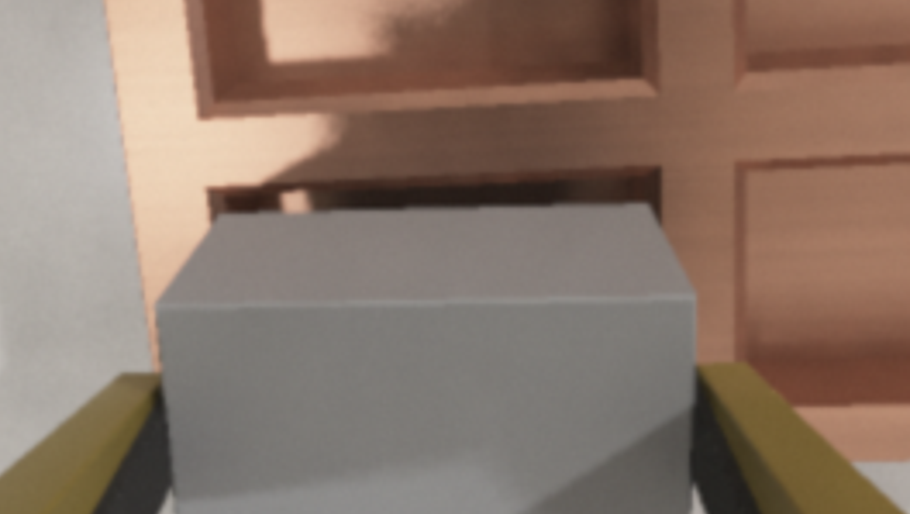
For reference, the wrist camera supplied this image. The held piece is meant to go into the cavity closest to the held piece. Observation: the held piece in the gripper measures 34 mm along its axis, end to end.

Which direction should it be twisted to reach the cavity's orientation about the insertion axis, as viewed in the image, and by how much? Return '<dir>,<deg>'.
counterclockwise,2

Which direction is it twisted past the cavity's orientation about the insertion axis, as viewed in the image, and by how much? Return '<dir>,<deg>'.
clockwise,2

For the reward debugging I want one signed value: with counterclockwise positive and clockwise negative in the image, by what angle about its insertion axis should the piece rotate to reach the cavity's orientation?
2°

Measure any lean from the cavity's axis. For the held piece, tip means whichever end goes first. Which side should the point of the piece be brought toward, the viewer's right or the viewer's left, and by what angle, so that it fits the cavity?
The viewer's right, 2°
